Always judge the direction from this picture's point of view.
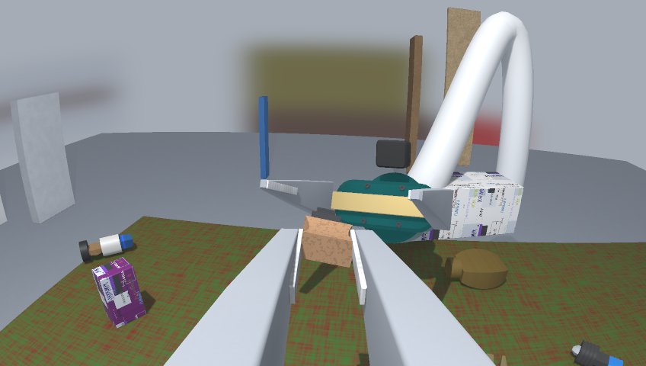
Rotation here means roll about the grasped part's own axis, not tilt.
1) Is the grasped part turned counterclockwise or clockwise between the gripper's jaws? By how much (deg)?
11° clockwise
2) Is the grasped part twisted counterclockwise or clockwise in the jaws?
clockwise
